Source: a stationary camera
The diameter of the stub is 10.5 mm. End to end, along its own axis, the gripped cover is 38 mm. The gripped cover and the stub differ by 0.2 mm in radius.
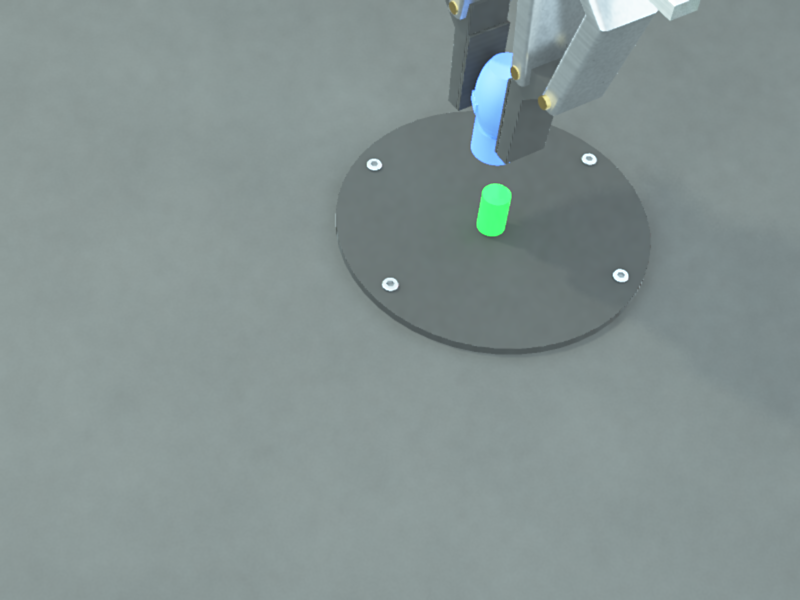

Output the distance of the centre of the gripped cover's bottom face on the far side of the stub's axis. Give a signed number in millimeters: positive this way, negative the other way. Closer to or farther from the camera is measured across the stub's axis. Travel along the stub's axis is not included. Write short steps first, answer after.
Leading end at (494, 148), stub at (497, 191)
Gap along the axis ≈ 19.4 mm
Pushed straight on, it lands at (487, 186)
Its miss has a component of 3.0 px away from the camera
Scale that way ≈ 2.0 px/mm
Offset = 3.0 / 2.0 = 1.5 mm
Answer: +1.5
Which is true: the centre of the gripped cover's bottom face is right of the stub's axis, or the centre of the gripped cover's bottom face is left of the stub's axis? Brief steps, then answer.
Leading end at (494, 148), stub at (497, 191)
Gap along the axis ≈ 19.4 mm
Pushed straight on, it lands at (487, 186)
Its miss has a component of 10.7 px left
Scale that way ≈ 2.77 px/mm
Offset = 10.7 / 2.77 = 3.9 mm
Answer: Left
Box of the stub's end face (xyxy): [487, 184, 507, 199]
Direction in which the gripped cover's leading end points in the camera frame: [-0.08, 0.63, 0.77]
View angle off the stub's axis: 44 deg
